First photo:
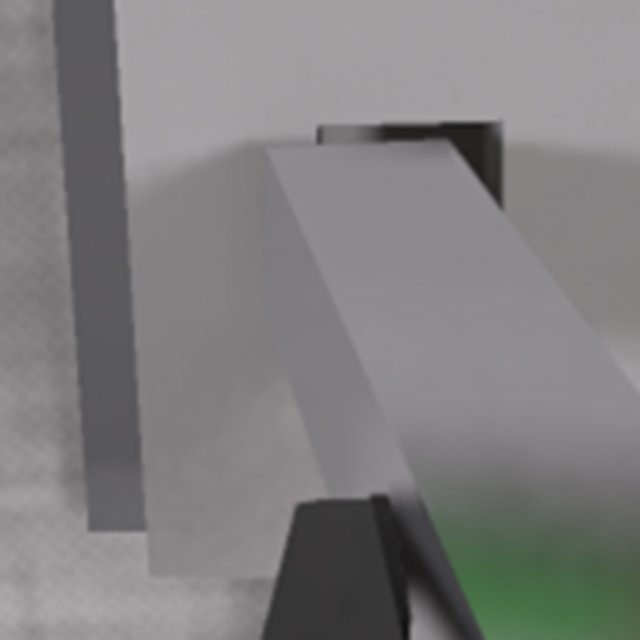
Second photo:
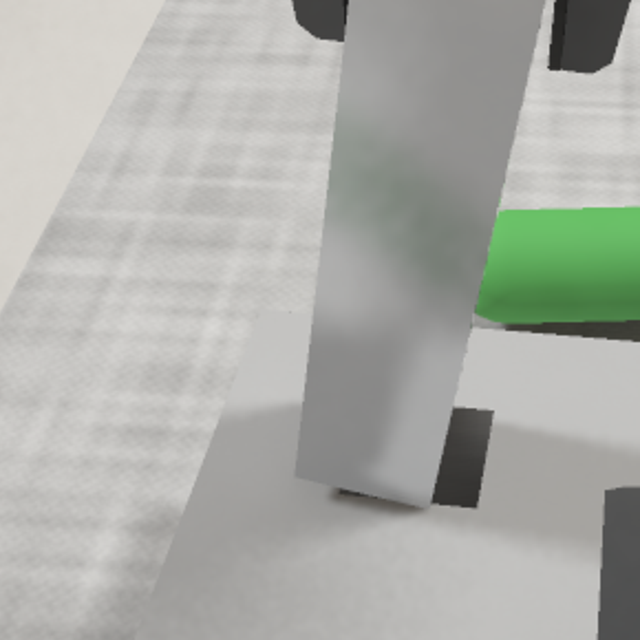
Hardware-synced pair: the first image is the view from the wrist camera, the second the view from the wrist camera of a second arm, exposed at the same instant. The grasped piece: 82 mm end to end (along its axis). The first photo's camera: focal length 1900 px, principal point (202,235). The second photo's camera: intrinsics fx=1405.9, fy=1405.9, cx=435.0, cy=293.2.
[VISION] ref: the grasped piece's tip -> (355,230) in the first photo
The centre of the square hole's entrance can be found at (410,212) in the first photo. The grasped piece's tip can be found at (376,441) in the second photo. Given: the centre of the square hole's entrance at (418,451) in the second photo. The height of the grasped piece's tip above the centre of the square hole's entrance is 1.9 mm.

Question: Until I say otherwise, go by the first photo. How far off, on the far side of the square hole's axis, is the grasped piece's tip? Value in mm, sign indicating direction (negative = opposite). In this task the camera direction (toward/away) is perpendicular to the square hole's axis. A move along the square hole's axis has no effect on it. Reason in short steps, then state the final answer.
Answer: The first photo: tip at (355,230), square hole at (410,212)
The second photo: tip at (376,441), square hole at (418,451)
Let g be the gap along the axis, d the offset away from the first photo's camera, and s the offset to the right in the first photo
s ≈ -4.7 mm
In the first photo it looks 1.0 mm out along the axis: 0.28 g + 0.96 d + 0.05 s = 1.0
In the second photo it looks 1.3 mm out along the axis: 0.7 g - 0.71 d - 0.1 s = 1.3
Solving: g = 1.9 mm, d = 0.7 mm
So: +0.7
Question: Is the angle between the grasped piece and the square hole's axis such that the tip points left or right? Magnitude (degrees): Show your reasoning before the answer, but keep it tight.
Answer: Tip at (355,230)
50 mm back along its center line: (503,512)
If it were straight, that would be at (362,473)
The difference has a component of 138.7 px right
At about 16.83 px/mm, that's 138.7 / 16.83 = 8.2 mm
Its tail end leans asin(8.2 / 50) = 9° that way, so its tip points left
So: left, 9 degrees
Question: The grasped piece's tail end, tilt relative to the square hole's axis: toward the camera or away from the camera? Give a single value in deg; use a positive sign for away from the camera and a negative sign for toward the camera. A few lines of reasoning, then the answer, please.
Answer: If it were straight, the grasped piece would be seen about 17° from end-on
It's seen about 22° from end-on
Its tail end leans 22 - 17 = 5° away from the camera, so its tip points toward the camera
So: +5
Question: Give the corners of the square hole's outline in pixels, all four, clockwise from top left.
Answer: (316,125), (503,120), (503,296), (321,300)
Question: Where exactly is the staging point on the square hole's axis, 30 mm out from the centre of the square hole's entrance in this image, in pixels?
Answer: (425,331)
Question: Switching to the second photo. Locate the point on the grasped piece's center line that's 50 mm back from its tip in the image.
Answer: (438,87)
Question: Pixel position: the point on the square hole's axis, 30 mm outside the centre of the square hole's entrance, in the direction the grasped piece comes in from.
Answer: (411,244)
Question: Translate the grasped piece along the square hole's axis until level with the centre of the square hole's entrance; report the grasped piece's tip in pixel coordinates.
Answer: (377,452)
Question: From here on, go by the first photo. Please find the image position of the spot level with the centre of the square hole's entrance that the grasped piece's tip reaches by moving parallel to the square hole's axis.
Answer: (355,223)
